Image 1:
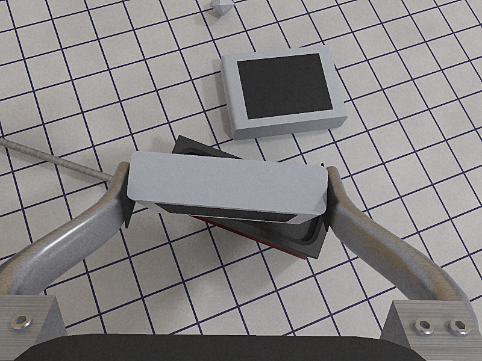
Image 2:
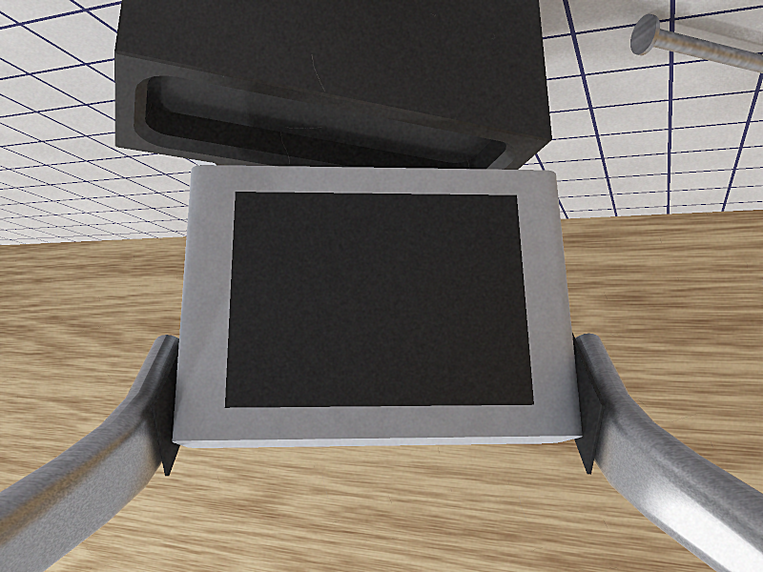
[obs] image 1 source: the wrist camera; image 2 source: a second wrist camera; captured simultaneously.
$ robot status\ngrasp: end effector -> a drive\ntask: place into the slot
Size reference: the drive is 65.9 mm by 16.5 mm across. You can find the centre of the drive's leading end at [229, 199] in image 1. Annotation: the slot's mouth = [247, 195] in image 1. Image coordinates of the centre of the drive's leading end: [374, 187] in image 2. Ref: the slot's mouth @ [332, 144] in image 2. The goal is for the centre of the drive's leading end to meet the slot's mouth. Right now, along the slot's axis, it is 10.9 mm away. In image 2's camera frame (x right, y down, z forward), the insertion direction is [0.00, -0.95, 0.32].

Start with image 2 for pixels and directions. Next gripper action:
Roll the drive 16° clockwise, as seen from its back end. Move the drive 0.83 cm left and 0.32 cm to the far side. Then slide it straight in.
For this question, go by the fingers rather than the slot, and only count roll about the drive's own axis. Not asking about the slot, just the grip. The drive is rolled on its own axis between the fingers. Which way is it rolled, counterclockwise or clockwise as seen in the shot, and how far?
Clockwise, 4°
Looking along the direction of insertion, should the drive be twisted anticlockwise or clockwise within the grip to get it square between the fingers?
anticlockwise
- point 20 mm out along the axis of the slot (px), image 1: [249, 191]
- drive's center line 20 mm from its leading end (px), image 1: [228, 193]
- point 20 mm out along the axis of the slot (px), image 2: [330, 238]
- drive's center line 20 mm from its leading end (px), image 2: [376, 289]
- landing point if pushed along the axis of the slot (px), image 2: [374, 136]
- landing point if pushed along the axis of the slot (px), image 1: [229, 201]
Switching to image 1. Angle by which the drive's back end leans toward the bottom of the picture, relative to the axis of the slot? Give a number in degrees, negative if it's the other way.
-2
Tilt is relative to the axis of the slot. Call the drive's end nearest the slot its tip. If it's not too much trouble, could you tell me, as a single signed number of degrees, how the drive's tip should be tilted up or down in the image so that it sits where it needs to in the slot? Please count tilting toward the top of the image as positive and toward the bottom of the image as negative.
+2°
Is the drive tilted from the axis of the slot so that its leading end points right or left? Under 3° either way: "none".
none
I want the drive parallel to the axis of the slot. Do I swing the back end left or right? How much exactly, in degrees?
right, 1°
